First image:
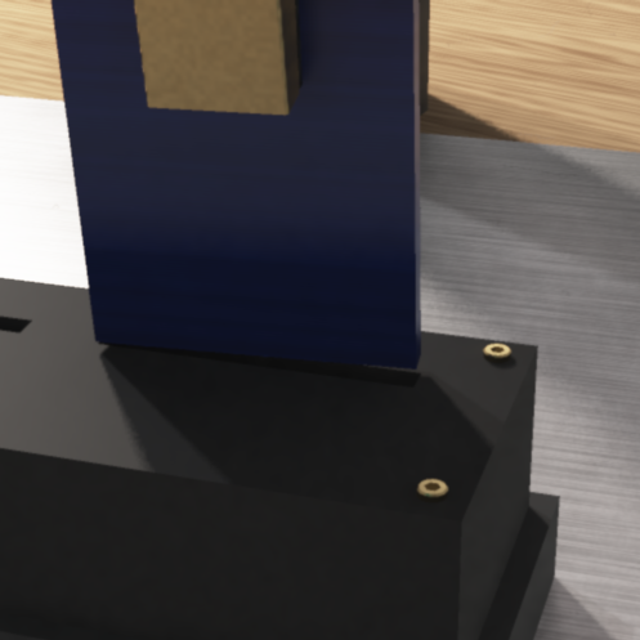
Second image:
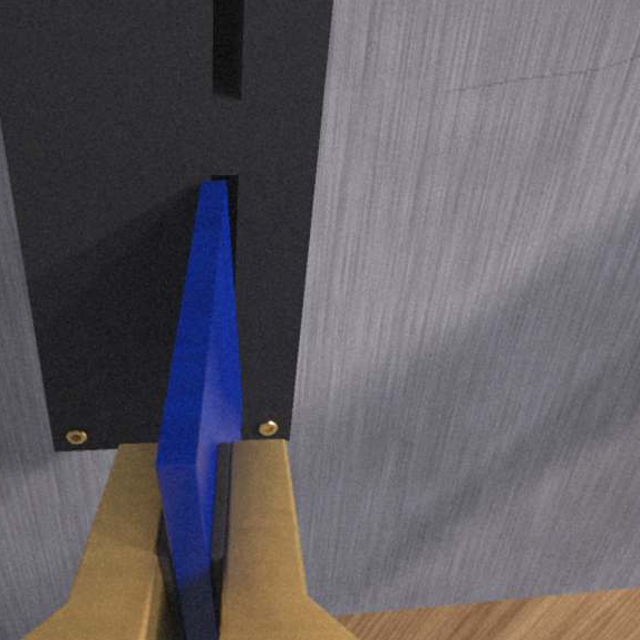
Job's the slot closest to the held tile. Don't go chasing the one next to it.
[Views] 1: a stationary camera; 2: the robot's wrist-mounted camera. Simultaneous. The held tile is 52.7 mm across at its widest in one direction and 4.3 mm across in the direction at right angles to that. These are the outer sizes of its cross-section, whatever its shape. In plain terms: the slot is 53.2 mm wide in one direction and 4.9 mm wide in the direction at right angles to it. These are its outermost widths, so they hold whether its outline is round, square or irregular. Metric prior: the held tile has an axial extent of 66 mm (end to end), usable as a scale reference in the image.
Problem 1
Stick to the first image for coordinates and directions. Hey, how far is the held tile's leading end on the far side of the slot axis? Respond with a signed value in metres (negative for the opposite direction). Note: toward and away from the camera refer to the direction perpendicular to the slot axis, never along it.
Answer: 0.000
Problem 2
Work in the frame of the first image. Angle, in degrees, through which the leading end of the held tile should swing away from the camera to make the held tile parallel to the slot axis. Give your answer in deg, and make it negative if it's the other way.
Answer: -6
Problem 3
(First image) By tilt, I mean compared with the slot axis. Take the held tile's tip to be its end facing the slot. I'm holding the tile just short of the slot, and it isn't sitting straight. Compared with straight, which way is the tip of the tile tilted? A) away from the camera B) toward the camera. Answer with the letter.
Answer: A
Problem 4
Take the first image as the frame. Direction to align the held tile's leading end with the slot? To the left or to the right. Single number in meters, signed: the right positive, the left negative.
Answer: 0.000
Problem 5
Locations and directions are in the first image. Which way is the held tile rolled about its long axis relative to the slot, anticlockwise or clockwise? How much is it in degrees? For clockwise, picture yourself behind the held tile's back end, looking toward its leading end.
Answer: 5 deg anticlockwise
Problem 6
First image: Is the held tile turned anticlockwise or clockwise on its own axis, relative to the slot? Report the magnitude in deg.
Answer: 5 deg anticlockwise
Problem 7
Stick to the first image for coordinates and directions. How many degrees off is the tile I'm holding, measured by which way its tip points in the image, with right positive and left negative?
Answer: 2°
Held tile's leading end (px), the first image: (255, 348)
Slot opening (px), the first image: (256, 358)
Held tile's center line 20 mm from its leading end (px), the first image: (248, 240)
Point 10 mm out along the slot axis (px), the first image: (254, 302)
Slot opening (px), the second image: (222, 296)
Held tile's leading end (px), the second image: (224, 300)
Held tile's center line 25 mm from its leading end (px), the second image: (216, 386)
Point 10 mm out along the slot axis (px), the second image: (225, 326)
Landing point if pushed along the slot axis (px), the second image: (223, 295)
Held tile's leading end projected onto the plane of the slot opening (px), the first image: (256, 357)
